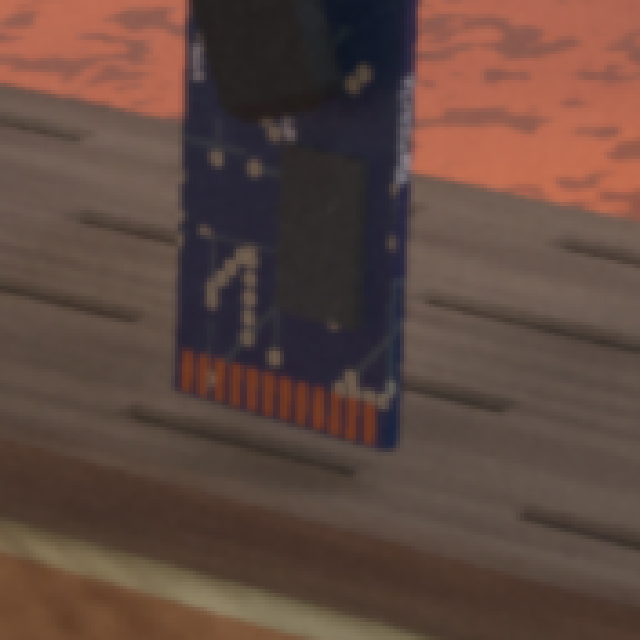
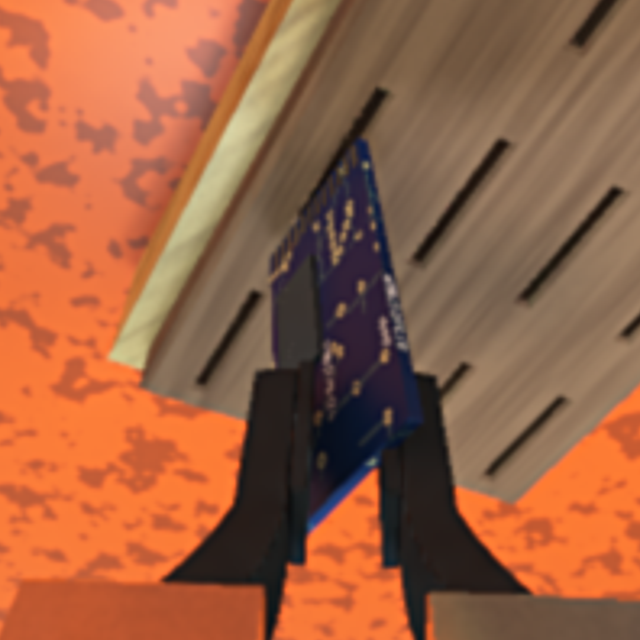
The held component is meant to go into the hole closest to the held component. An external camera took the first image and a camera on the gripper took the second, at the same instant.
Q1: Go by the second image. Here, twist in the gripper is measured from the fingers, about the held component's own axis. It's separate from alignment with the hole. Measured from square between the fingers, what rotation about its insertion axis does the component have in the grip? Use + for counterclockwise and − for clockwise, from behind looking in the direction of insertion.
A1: -30°
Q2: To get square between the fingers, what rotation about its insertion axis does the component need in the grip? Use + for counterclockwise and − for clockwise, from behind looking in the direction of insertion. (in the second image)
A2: 30°
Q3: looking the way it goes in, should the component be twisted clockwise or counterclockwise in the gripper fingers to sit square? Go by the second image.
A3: counterclockwise
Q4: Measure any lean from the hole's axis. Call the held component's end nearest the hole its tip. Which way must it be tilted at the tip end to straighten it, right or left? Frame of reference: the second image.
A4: right
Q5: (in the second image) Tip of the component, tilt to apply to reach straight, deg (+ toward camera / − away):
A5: -3°
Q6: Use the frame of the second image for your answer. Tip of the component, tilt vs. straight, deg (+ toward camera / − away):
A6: 3°
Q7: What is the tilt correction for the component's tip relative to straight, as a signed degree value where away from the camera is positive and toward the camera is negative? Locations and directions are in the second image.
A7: +3°
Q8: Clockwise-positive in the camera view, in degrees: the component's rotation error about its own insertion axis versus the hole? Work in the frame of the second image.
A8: 4°
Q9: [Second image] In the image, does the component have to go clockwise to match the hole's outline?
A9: No.
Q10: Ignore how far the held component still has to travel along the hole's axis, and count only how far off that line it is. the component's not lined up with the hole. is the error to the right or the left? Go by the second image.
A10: to the left
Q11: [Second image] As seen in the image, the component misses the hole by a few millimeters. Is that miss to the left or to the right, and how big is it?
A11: To the left, 3.3 mm
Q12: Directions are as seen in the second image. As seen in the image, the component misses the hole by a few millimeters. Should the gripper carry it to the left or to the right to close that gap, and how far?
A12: To the right, 3.3 mm
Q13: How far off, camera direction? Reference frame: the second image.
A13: 4.9 mm too far from the camera.
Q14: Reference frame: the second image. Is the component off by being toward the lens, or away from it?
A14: Away from the lens, 4.9 mm.
